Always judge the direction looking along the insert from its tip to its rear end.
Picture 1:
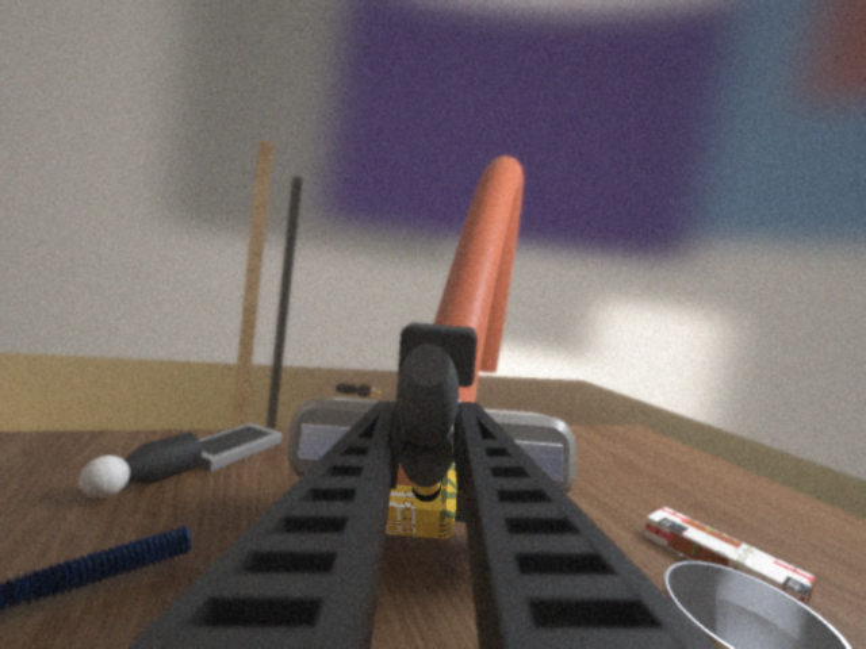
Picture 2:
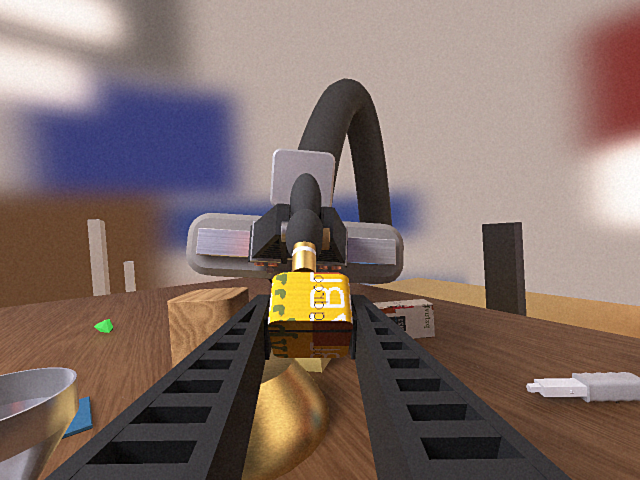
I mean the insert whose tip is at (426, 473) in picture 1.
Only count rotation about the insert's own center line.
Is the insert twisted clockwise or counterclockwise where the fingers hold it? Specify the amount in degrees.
3 deg counterclockwise
